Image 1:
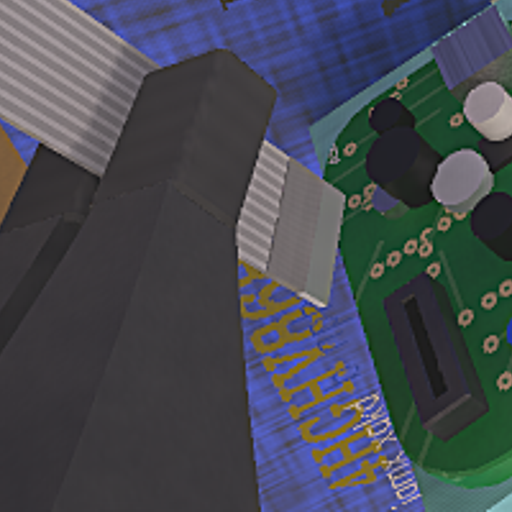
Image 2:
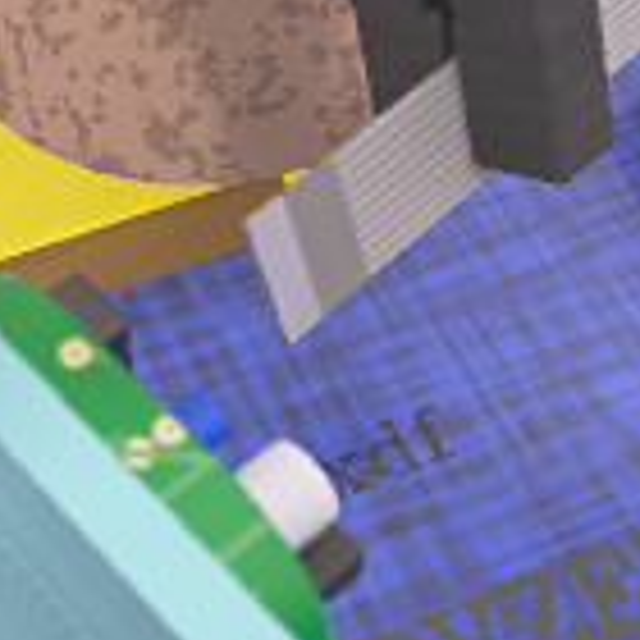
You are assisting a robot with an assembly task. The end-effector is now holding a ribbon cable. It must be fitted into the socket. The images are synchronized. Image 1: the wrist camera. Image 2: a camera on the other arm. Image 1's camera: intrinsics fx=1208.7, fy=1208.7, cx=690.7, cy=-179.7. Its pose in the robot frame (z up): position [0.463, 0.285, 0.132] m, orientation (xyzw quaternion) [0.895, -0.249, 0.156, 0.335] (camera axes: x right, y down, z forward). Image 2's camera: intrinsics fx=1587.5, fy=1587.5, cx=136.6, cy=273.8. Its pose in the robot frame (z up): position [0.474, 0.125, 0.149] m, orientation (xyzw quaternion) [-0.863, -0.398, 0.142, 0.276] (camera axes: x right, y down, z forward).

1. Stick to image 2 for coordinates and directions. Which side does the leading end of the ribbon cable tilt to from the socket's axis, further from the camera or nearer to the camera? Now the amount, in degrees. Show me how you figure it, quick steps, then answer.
Leading end at (265, 285)
30 mm back along its center line: (500, 95)
If it were straight, that would be at (515, 104)
The difference has a component of 6.2 px further from the camera
At about 6.79 px/mm, that's 6.2 / 6.79 = 0.9 mm
Its tail end leans asin(0.9 / 30) = 2° that way, so its leading end points nearer to the camera
=> Nearer, 2°
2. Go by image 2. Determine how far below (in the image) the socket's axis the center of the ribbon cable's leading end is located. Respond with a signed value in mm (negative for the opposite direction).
2.3
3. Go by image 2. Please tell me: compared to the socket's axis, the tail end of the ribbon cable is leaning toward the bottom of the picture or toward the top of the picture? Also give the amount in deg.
Up, 3°
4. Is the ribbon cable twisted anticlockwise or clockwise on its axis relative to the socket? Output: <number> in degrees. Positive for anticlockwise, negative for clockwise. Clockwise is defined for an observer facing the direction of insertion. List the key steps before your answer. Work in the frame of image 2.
Across its leading end, its midline runs from (243, 225) to (286, 343)
Matched to the socket, that would run from (268, 239) to (262, 328)
So it's rolled about 26° clockwise
=> -26
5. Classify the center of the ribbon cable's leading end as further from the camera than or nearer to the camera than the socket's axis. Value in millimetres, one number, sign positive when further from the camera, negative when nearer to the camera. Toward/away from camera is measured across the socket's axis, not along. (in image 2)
4.8
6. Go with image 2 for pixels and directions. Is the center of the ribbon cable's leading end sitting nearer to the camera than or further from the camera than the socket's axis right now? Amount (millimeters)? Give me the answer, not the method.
Further, 4.8 mm
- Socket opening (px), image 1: (422, 344)
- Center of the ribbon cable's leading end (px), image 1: (333, 249)
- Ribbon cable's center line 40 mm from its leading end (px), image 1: (57, 70)
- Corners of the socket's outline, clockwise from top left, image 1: (402, 302), (412, 295), (445, 389), (433, 397)
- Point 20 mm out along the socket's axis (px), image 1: (327, 274)
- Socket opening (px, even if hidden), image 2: (109, 360)
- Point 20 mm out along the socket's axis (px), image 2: (304, 222)
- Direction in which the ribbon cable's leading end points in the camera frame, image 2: [-0.73, 0.56, -0.39]
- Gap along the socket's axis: 16.3 mm
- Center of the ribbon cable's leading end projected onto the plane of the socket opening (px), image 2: (111, 397)
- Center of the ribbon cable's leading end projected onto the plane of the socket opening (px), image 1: (408, 307)
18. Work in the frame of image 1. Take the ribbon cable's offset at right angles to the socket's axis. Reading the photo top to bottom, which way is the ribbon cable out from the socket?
Toward the top
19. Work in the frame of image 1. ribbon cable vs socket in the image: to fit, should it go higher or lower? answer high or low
low
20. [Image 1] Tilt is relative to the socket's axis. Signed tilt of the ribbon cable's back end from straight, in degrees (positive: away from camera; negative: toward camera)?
+2°
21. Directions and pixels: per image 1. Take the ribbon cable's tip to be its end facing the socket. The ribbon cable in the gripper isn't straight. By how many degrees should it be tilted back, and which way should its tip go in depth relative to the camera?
2°, tip away from the camera
